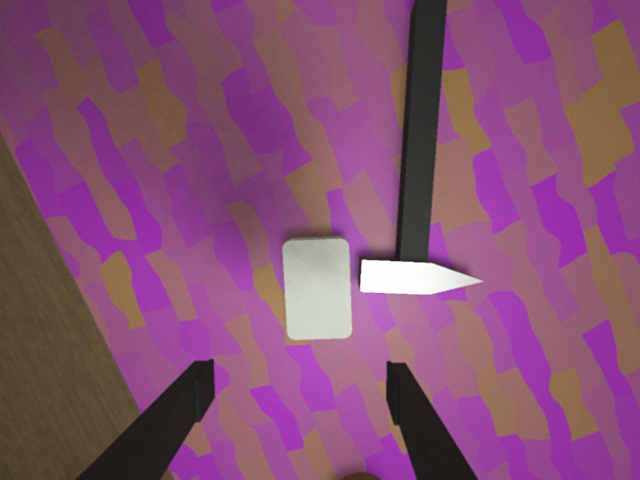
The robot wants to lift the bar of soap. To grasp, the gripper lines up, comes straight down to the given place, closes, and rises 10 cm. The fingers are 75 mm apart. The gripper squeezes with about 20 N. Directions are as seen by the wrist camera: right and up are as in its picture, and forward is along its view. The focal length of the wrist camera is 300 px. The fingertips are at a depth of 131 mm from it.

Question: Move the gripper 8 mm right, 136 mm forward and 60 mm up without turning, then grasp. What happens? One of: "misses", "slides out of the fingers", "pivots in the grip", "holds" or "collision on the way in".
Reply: holds
